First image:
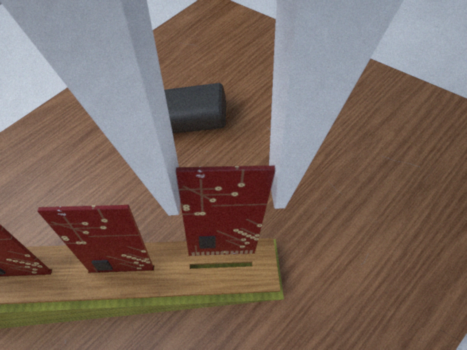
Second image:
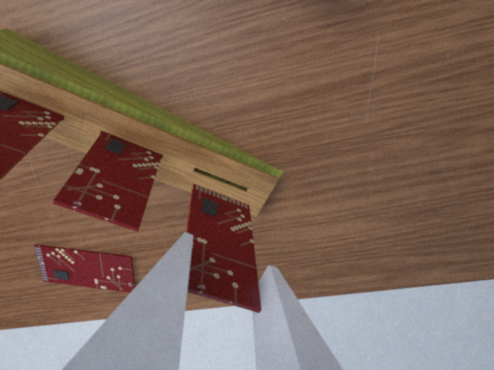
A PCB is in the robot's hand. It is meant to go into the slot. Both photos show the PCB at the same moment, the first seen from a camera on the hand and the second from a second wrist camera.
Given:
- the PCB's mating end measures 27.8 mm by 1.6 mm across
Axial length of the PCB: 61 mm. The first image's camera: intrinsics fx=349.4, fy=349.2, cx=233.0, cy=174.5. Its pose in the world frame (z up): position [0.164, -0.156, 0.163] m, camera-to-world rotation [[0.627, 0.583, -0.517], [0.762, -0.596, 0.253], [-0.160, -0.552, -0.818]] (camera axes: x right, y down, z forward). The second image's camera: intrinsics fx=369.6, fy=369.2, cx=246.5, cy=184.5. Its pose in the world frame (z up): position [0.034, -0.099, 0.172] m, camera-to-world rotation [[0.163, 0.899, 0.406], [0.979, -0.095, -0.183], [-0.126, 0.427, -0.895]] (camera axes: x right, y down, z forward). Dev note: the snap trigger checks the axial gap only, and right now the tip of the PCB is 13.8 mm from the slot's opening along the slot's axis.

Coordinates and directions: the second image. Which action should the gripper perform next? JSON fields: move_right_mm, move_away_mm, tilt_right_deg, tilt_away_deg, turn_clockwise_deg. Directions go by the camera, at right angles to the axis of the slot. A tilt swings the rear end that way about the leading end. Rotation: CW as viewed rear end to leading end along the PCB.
{"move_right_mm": 0.0, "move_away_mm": 0.0, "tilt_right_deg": 0, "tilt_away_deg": 0, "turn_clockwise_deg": 0}

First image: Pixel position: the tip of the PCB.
(221, 253)

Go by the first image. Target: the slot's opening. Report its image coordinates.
(221, 265)

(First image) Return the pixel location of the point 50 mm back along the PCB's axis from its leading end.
(225, 189)

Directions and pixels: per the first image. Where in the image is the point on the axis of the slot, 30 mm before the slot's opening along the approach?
(222, 237)

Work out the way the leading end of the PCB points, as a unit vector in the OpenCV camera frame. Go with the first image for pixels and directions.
[-0.05, 0.57, 0.82]

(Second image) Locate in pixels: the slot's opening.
(221, 180)

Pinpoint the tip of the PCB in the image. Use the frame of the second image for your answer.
(221, 195)

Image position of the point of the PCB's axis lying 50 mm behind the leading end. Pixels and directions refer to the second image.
(221, 274)

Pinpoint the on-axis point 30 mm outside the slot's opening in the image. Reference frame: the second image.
(221, 216)

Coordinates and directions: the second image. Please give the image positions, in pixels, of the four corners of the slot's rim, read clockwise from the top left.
(195, 167), (248, 188), (246, 192), (193, 171)

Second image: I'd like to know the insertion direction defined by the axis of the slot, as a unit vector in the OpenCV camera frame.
[-0.06, -0.51, 0.86]

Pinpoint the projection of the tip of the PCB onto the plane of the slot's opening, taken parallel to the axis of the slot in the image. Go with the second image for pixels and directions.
(221, 180)

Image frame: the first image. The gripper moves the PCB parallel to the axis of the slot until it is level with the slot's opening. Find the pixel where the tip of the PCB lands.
(221, 264)
